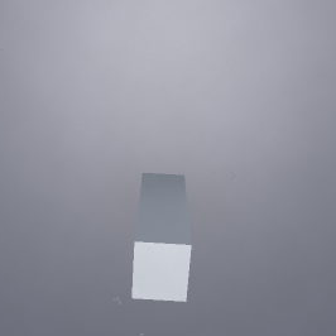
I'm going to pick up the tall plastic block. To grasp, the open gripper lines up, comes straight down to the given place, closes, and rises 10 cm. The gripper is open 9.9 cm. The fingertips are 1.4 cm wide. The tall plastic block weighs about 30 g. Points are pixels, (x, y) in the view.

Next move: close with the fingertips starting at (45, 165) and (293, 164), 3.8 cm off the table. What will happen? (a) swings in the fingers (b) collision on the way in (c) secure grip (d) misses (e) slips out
d
